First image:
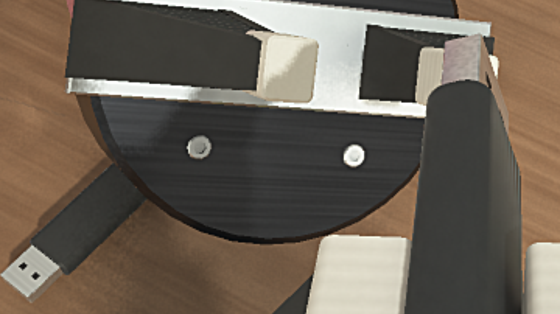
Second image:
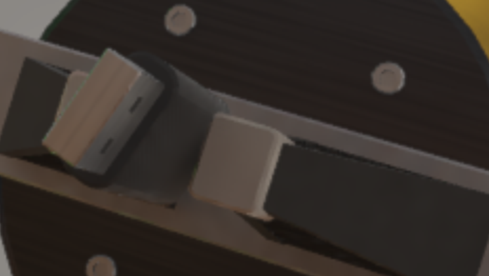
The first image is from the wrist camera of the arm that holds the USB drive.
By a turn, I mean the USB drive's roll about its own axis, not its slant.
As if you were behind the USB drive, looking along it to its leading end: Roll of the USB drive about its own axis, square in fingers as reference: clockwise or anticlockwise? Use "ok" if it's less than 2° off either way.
anticlockwise
